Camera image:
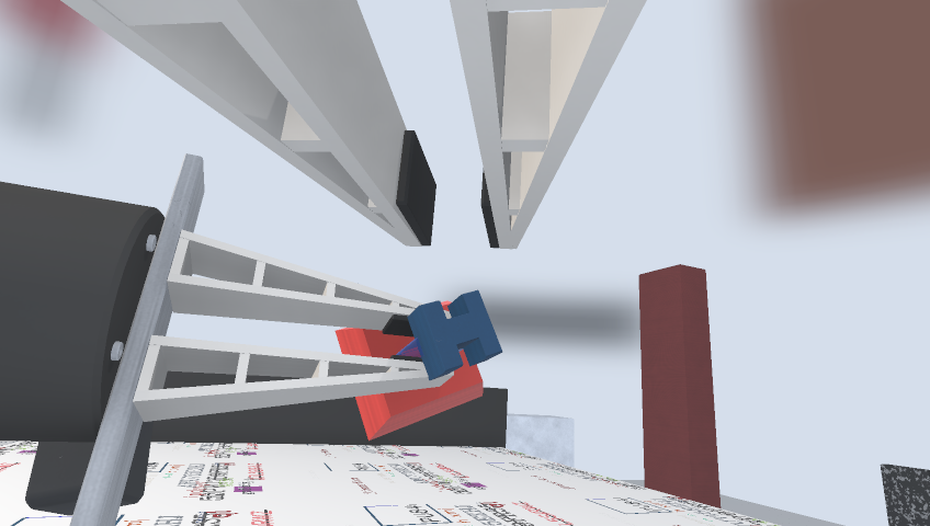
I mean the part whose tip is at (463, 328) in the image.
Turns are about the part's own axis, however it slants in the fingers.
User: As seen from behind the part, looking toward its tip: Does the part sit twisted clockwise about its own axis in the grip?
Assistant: Yes

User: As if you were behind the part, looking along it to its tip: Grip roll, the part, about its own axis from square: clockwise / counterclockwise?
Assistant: Clockwise

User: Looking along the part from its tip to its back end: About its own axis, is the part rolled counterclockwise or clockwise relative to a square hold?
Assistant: Counterclockwise

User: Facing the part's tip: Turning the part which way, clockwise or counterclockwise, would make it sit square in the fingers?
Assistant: Clockwise
